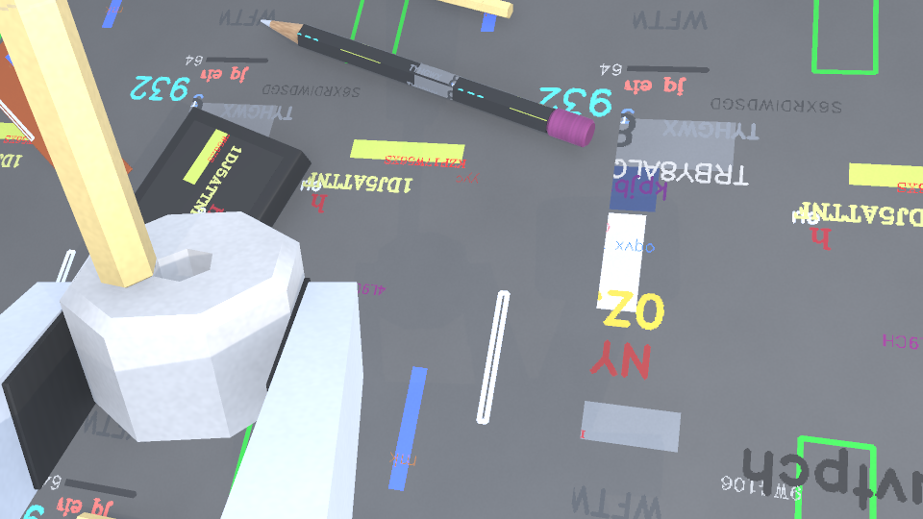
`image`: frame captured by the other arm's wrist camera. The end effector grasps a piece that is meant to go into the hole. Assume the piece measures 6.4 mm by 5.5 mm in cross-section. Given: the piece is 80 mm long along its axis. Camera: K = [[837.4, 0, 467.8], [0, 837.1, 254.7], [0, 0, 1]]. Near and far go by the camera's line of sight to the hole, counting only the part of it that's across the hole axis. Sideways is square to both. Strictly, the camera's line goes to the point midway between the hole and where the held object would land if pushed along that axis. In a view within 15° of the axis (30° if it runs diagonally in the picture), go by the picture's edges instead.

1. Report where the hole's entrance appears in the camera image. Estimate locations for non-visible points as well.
(183, 264)

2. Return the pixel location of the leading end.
(130, 273)

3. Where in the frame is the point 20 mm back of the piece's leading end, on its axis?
(69, 109)

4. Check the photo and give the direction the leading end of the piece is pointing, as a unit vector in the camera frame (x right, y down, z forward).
[0.06, 0.81, 0.59]

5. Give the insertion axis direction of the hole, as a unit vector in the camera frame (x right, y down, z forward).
[0.03, 0.85, 0.53]

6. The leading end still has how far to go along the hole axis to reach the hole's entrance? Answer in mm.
0 mm

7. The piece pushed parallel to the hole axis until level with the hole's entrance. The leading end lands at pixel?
(131, 275)

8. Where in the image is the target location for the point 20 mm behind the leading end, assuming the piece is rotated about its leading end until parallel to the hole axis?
(81, 102)

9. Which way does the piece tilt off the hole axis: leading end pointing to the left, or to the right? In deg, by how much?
3° right

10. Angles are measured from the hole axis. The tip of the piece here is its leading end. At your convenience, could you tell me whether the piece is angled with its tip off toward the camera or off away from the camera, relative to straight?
Away

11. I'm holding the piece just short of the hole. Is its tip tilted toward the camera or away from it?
Away from the camera.

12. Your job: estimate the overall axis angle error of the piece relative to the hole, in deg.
5
